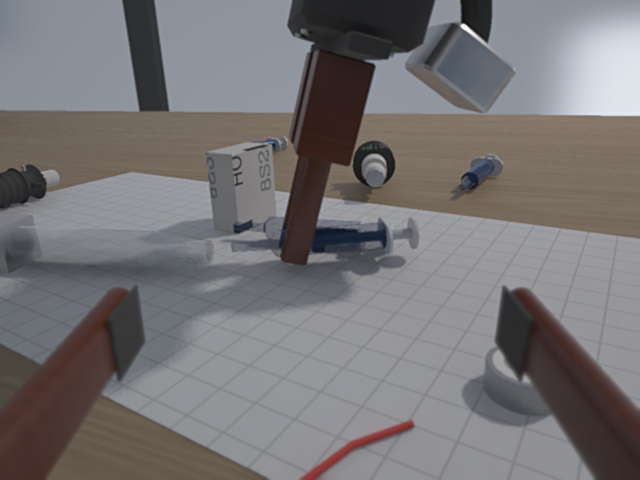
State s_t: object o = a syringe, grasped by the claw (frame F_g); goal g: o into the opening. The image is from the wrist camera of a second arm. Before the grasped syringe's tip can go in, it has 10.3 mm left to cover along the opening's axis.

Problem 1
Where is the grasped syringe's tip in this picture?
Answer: (232, 247)

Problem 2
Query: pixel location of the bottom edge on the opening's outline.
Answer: (209, 259)

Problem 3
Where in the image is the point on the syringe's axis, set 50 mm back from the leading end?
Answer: (329, 239)

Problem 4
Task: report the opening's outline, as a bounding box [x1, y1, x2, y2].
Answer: [206, 244, 212, 259]

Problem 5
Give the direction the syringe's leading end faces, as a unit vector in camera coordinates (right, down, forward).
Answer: [-0.99, 0.08, -0.10]

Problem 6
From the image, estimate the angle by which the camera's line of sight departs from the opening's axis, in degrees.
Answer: 66.1 degrees

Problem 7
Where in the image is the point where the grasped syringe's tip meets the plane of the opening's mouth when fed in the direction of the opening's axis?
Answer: (212, 246)

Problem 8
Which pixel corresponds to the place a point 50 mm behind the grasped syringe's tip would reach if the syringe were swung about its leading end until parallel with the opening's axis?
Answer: (329, 251)

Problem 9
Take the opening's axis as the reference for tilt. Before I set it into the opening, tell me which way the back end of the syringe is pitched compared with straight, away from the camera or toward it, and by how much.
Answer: Away from the camera by 17.0°

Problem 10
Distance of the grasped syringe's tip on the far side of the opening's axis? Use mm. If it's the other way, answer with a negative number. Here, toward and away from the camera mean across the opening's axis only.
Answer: +4.0

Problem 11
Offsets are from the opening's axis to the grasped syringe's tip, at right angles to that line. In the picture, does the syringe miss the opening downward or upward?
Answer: It misses upward in the picture.

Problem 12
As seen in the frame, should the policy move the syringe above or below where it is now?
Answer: Below

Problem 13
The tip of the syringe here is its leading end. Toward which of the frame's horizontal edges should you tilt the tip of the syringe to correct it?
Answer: Toward the top edge

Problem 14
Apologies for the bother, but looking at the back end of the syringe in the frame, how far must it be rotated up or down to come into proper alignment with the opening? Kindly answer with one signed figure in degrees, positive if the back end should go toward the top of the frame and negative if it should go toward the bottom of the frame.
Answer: -7.2°
